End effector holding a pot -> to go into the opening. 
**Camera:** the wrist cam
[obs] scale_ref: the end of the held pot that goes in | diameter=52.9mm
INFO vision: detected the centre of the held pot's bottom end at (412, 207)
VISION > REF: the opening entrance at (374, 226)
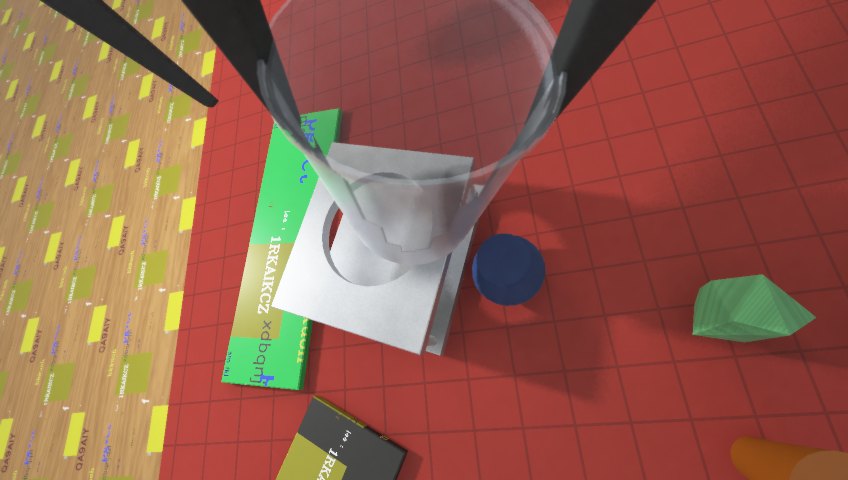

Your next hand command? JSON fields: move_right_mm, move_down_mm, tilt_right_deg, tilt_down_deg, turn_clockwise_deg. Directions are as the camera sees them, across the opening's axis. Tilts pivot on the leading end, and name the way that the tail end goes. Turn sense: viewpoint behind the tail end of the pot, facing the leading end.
{"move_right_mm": -22.6, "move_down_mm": 3.0, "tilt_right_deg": -20, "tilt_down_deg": 5, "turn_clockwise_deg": 0}
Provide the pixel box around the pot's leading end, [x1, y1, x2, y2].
[350, 156, 472, 264]
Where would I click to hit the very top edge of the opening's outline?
(377, 172)
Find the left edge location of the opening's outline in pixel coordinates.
(322, 232)
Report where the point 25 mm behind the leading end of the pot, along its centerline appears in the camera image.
(412, 175)
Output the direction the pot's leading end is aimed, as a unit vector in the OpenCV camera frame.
[-0.05, 0.39, 0.92]
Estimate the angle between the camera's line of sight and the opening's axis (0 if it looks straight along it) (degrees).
32.1°
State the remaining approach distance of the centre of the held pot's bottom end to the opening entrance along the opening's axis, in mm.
10.6 mm
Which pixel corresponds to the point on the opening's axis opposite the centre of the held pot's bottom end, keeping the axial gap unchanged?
(364, 219)
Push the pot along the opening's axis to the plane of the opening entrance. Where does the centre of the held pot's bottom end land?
(419, 215)
